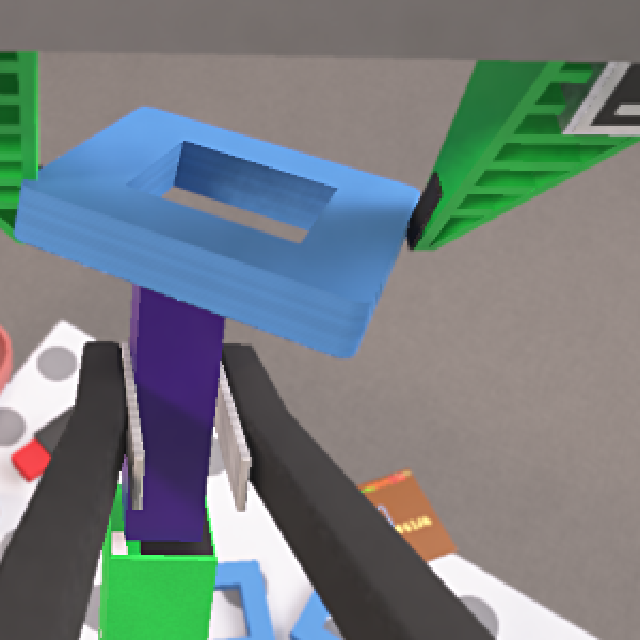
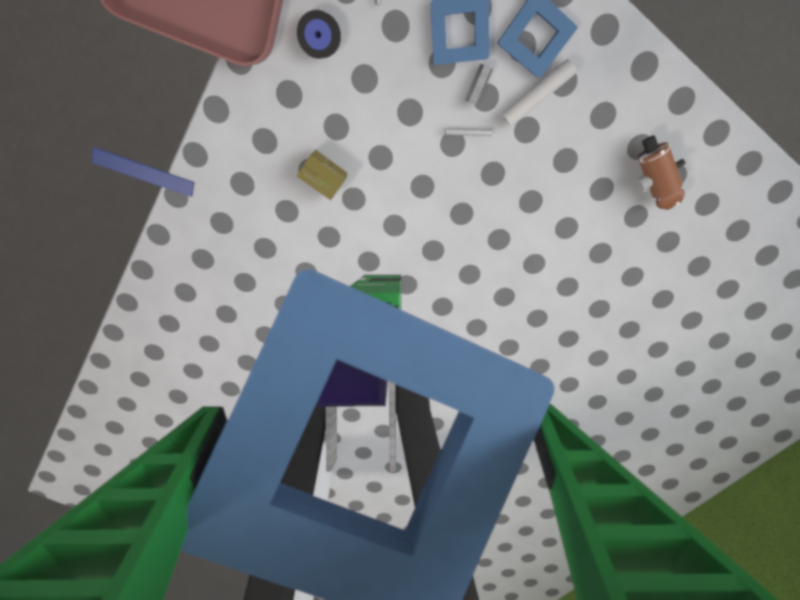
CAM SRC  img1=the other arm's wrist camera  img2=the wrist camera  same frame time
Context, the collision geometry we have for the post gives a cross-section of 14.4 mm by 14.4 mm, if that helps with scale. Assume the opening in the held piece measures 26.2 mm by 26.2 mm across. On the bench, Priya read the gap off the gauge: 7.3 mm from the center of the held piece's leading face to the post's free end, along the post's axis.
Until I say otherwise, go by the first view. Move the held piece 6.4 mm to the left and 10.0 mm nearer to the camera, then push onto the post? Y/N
No. That move goes the wrong way. Tilt the held piece's rear end 7.8° to the left and 4.7° nearer to the camera, pivoting on its leading end. Twist it 25.6° anticlockwise, as seen from its rear end. Shift the held piece 6.4 mm to the left and 10.0 mm further from the camera. Then guide it straight on.

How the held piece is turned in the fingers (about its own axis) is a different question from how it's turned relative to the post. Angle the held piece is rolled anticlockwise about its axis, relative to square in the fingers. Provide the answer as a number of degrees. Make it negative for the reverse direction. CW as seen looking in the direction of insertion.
-25.3

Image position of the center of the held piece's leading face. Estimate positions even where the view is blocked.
(223, 236)

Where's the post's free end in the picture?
(182, 242)

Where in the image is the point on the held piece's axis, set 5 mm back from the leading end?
(230, 207)

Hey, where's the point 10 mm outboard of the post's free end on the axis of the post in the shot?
(186, 188)

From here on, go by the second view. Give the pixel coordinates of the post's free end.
(349, 374)

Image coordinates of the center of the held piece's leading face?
(371, 441)

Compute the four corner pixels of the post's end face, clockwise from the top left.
(318, 345), (378, 344), (379, 402), (320, 403)

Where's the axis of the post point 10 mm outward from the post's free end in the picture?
(342, 389)

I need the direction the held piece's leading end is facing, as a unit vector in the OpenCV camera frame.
[-0.15, -0.04, 0.99]

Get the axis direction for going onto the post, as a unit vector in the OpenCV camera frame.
[0.00, -0.10, 0.99]

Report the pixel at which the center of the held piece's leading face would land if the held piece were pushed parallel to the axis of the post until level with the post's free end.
(373, 426)

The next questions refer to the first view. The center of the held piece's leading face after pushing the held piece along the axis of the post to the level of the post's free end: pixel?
(219, 276)
